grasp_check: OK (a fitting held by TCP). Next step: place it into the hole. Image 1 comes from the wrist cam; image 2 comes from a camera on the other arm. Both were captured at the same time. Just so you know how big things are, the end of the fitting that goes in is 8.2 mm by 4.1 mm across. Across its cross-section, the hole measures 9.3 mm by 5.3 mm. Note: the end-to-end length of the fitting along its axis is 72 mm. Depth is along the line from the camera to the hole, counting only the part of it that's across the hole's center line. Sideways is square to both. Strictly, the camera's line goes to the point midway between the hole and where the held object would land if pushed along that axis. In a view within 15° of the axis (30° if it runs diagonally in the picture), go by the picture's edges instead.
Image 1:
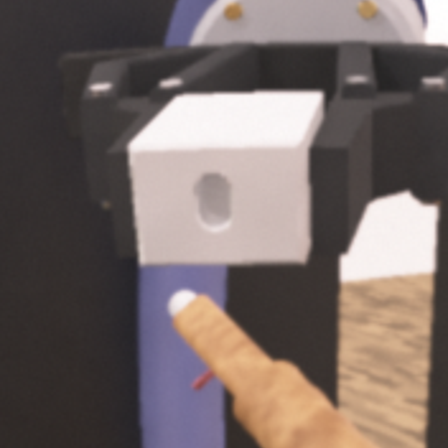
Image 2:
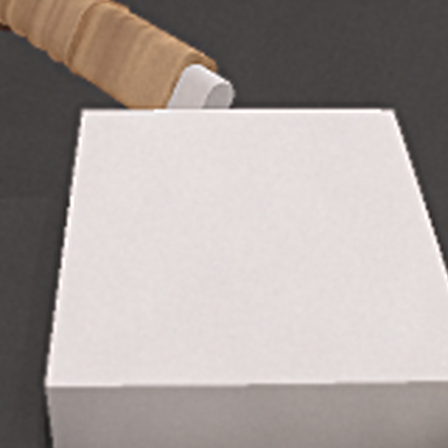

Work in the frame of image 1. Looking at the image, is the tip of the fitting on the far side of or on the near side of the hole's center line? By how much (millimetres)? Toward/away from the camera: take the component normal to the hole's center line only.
Far side, 5 mm

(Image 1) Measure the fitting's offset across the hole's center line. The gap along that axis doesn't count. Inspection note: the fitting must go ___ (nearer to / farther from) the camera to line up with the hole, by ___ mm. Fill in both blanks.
Nearer to, 5 mm

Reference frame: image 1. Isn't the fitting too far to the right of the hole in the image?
Yes

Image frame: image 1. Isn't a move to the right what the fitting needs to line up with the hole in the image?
No

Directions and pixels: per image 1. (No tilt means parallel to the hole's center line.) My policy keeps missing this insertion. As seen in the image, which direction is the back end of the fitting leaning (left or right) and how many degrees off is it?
Right, 29.5 degrees

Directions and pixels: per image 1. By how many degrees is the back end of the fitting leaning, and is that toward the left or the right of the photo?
29.5°, toward the right.

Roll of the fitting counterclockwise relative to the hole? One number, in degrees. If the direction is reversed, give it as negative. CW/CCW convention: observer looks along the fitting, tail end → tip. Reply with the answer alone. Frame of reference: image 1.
+30.5

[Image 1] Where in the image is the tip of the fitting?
(190, 313)

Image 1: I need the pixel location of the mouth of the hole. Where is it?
(213, 201)

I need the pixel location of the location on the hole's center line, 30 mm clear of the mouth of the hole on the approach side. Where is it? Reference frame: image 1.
(171, 275)

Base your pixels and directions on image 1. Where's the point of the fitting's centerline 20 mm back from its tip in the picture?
(251, 378)

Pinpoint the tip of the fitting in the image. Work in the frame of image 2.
(213, 112)

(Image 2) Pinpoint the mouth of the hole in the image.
(240, 196)

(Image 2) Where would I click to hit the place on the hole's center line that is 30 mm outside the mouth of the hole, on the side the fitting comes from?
(227, 54)

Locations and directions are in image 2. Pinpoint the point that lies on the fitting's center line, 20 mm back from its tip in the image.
(127, 57)

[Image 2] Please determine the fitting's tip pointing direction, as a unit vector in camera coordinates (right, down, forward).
[0.56, 0.50, -0.66]

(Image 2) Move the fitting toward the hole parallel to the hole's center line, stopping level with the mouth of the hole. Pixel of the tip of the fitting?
(222, 253)

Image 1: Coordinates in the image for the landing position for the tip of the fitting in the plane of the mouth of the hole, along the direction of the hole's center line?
(226, 239)
